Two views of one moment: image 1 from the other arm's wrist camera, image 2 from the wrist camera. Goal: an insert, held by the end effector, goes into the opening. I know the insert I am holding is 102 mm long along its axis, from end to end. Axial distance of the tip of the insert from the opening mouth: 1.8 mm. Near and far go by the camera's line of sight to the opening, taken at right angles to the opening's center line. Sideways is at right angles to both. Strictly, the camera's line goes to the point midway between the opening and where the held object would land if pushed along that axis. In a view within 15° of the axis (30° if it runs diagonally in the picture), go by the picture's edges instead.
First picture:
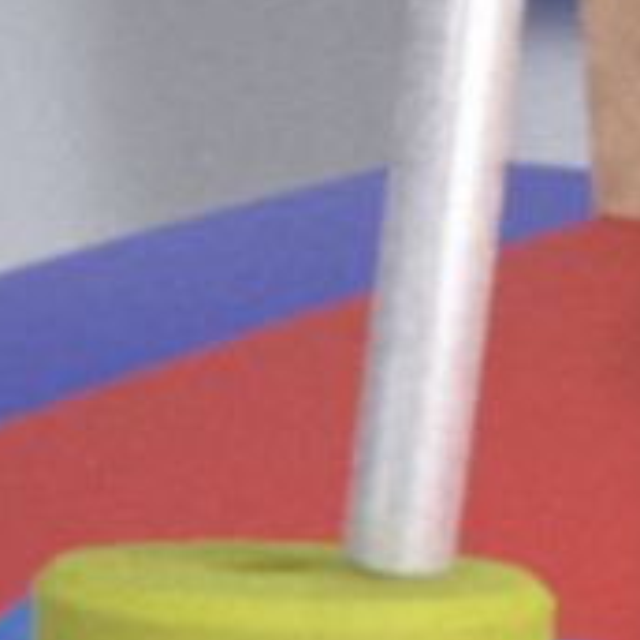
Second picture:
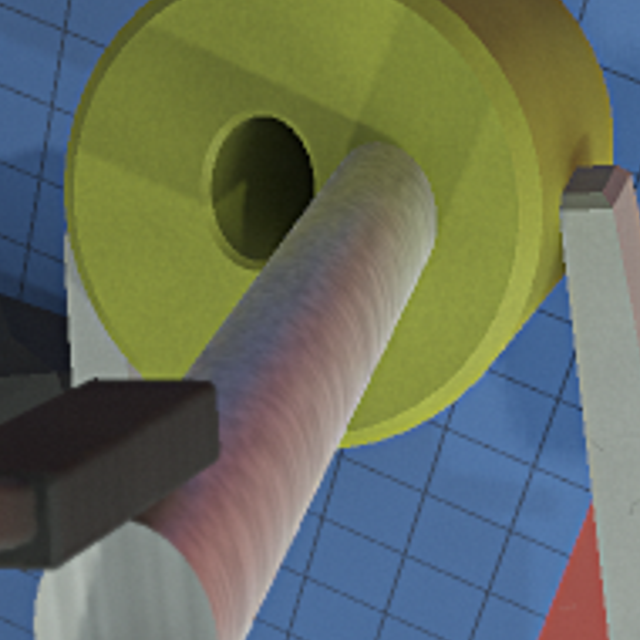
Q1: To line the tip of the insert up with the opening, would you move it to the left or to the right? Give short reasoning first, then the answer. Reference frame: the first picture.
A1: Tip at [396, 556], opening at [264, 563]
Gap along the axis ≈ 1.8 mm
Pushed straight in, it lands at [396, 571]
Its miss has a component of 131.8 px to the right
Scale that way ≈ 8.34 px/mm
Offset = 131.8 / 8.34 = 15.8 mm
Answer: Left

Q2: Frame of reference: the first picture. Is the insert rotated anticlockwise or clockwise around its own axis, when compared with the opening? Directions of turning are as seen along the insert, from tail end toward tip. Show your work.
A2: Across its tip, its midline runs from [342, 549] to [451, 563]
Matched to the opening, that would run from [342, 548] to [451, 565]
So it's rolled about 7° anticlockwise
Answer: Anticlockwise

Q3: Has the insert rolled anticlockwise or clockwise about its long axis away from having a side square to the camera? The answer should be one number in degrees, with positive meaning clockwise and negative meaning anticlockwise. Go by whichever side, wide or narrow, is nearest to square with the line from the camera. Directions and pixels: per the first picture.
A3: -2

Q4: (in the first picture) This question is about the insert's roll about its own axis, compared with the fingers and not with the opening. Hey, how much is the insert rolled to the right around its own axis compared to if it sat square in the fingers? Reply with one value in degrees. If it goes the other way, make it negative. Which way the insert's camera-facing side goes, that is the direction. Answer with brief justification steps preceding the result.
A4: Across its tip, its midline runs from [342, 549] to [451, 563]
Square in the fingers, that would run from [342, 549] to [451, 563]
So it's rolled about 0°
Answer: 0

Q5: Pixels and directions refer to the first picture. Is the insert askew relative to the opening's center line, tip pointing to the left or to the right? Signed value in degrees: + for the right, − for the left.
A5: -5

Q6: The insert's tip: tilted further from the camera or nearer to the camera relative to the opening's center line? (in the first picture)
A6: Further

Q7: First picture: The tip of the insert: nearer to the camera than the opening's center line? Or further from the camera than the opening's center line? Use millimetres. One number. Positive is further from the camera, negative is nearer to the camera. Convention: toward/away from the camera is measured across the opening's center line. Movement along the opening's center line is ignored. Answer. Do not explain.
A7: -3.7

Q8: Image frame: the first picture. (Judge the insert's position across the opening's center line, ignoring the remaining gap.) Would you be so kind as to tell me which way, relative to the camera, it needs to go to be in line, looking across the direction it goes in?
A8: Away from the camera

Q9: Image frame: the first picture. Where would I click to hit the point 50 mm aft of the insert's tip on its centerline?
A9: [451, 131]

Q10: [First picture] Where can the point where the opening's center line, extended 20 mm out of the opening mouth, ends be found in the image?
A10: [270, 397]

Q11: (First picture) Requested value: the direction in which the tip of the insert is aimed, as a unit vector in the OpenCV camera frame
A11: [-0.12, 0.98, 0.13]

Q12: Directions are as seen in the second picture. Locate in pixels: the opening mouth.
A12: [259, 190]

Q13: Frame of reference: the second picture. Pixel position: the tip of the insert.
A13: [382, 214]

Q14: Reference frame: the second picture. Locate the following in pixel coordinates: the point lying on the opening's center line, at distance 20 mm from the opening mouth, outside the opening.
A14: [201, 221]

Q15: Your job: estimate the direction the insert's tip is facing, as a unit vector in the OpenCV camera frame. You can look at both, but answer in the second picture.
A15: [0.16, -0.12, 0.98]

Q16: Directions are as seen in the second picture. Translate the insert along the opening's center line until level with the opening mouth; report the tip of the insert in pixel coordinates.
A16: [386, 211]
